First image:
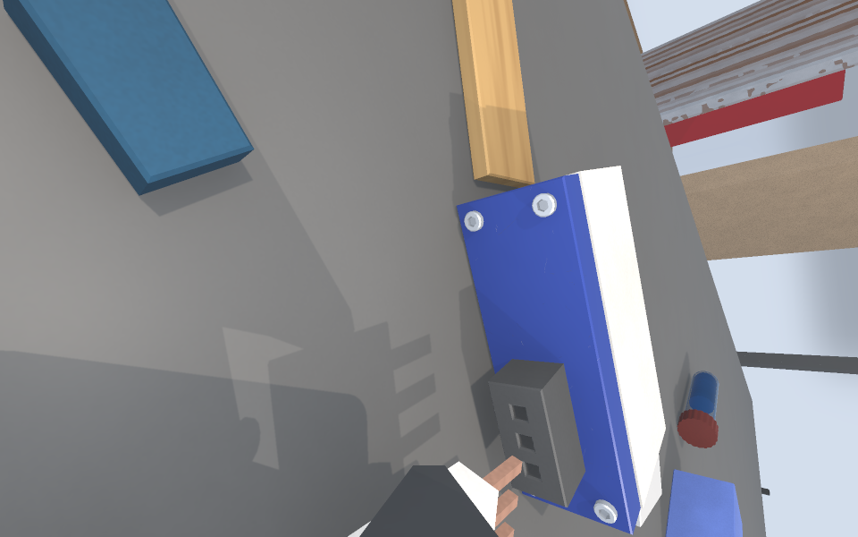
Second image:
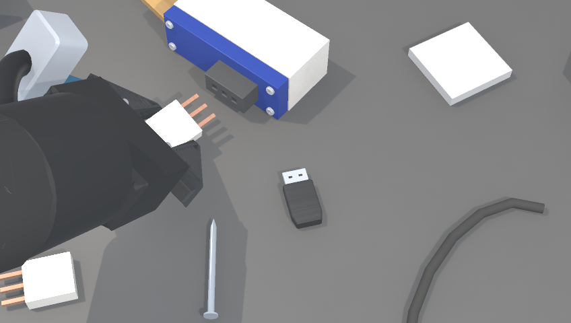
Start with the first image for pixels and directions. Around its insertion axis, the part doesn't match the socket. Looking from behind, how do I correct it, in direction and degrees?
Counter-clockwise by 15°
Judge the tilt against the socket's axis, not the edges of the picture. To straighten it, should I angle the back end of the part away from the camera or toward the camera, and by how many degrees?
Away from the camera, 6 degrees
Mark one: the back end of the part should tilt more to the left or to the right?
right
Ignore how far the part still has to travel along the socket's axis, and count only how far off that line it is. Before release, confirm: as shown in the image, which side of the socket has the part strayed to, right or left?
Right
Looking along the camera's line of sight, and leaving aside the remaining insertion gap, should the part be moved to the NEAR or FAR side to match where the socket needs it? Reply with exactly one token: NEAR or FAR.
FAR
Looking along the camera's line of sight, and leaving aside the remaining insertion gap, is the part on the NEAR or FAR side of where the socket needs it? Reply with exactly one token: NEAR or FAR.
NEAR
